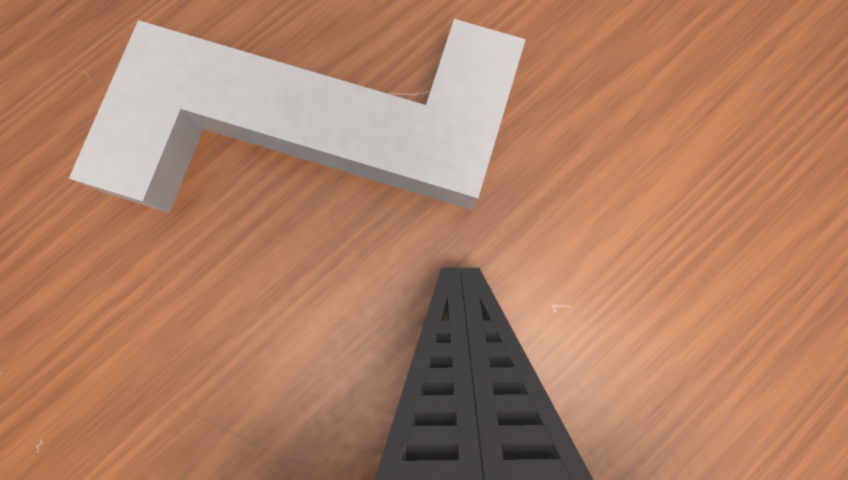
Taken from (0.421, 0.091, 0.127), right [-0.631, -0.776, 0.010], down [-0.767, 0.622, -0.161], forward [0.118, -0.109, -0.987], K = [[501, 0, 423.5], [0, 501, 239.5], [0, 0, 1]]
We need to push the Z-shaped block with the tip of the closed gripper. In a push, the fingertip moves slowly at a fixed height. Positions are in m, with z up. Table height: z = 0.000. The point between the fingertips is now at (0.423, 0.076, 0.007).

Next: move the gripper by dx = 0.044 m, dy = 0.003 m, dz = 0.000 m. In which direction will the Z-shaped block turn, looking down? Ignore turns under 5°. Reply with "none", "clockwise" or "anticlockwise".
anticlockwise
